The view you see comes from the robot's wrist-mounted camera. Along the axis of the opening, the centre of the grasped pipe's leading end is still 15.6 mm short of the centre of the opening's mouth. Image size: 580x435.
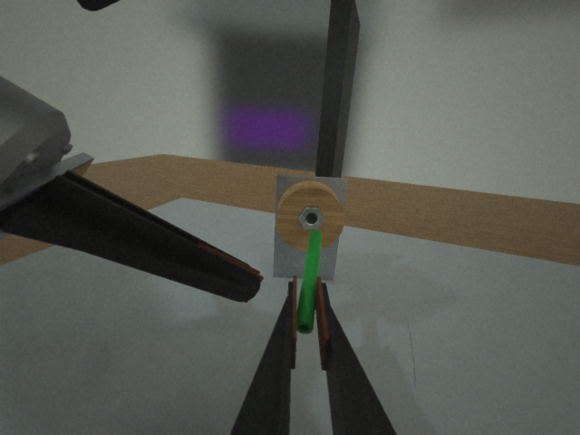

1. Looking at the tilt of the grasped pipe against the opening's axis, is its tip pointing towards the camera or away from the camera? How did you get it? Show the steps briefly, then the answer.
Tip at (316, 234)
50 mm back along its center line: (309, 286)
If it were straight, that would be at (323, 276)
The difference has a component of 8.8 px away from the camera
At about 1.62 px/mm, that's 8.8 / 1.62 = 5.4 mm
Its tail end leans asin(5.4 / 50) = 6° that way, so its tip points towards the camera
Answer: Towards
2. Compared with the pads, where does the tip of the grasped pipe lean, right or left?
Right
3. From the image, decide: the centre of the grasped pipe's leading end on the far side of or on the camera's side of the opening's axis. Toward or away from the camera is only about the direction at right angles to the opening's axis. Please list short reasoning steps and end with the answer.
Tip at (316, 234), opening at (311, 219)
Gap along the axis ≈ 15.6 mm
Pushed straight in, it lands at (314, 226)
Its miss has a component of 7.3 px away from the camera
Scale that way ≈ 1.23 px/mm
Offset = 7.3 / 1.23 = 5.9 mm
Answer: Far side
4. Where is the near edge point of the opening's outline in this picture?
(310, 213)
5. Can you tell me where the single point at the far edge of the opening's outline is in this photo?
(312, 224)
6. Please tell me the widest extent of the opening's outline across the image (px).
12 px
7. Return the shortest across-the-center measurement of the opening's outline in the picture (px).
11 px
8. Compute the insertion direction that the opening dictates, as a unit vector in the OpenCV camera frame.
[0.02, -0.35, 0.94]
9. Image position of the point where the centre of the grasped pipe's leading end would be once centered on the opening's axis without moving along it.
(313, 227)
